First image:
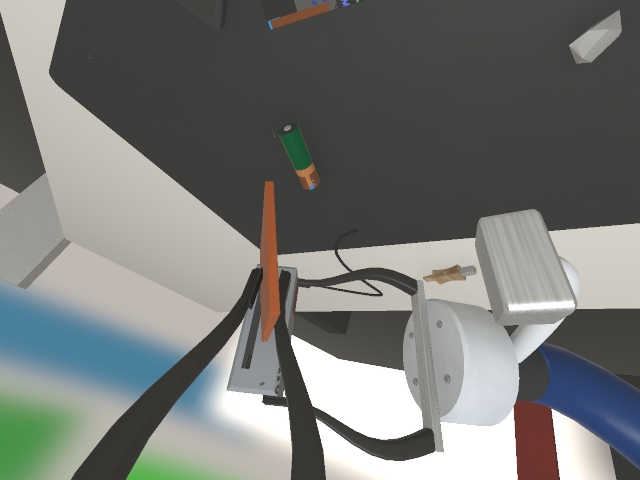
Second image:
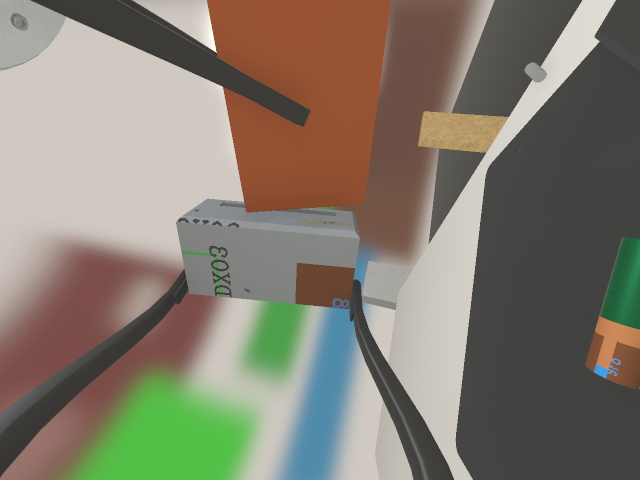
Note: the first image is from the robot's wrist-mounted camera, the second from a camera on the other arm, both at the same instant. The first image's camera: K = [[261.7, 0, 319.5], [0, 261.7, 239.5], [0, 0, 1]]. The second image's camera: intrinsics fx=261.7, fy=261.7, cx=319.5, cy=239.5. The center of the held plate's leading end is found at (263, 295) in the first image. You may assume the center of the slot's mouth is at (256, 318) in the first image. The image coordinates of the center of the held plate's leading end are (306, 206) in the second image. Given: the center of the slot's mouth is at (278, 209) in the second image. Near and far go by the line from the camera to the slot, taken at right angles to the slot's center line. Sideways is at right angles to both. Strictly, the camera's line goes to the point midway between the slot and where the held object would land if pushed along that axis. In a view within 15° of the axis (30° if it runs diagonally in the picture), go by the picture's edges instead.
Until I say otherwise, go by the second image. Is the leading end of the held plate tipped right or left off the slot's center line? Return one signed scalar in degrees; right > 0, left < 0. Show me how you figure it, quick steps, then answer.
Leading end at (306, 206)
50 mm back along its center line: (303, 72)
If it were straight, that would be at (313, 72)
The difference has a component of 11.0 px left
At about 2.96 px/mm, that's 11.0 / 2.96 = 3.7 mm
Its tail end leans asin(3.7 / 50) = 4° that way, so its leading end points right
Answer: +4

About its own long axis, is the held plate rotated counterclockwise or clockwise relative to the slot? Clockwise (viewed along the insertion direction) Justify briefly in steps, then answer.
Across its leading end, its midline runs from (246, 210) to (363, 202)
Matched to the slot, that would run from (248, 204) to (365, 209)
So it's rolled about 13° counterclockwise
Answer: counterclockwise

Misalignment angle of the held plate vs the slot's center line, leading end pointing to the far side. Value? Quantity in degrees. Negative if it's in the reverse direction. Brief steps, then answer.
If it were straight, the held plate would be seen about 71° from end-on
It's seen about 60° from end-on
Its tail end leans 71 - 60 = 11° to the near side, so its leading end points to the far side
Answer: +11

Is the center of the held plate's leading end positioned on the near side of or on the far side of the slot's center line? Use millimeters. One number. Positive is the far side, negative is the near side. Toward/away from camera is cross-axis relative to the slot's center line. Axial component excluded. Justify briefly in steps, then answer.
The second image: leading end at (306, 206), slot at (278, 209)
The first image: leading end at (263, 295), slot at (256, 318)
Let g be the gap along the axis, d the offset away from the second image's camera, and s the offset to the right in the second image
s ≈ 12.4 mm
In the second image it looks 1.4 mm out along the axis: 0.94 g + 0.34 d - 0.02 s = 1.4
In the first image it looks 10.1 mm across the axis (right is positive): -0.83 d + 0.56 s = 10.1
Solving: g = 3.1 mm, d = -3.8 mm
Answer: -3.8

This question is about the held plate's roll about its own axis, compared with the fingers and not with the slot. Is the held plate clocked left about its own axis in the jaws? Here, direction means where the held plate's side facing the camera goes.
no
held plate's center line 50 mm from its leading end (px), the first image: (268, 264)
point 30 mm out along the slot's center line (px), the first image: (245, 301)
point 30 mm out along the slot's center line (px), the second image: (278, 138)
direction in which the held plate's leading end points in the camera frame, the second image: [-0.01, 0.79, 0.61]
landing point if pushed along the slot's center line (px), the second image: (306, 213)
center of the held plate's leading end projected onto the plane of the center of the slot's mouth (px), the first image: (264, 297)

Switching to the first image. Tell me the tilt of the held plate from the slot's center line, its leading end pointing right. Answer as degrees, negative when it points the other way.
-7

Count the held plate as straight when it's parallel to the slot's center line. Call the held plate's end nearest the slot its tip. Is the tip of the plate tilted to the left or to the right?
The tip is tilted to the left.

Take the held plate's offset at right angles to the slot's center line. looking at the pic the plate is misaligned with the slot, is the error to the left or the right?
to the right

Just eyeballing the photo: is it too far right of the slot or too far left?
It's too far right.
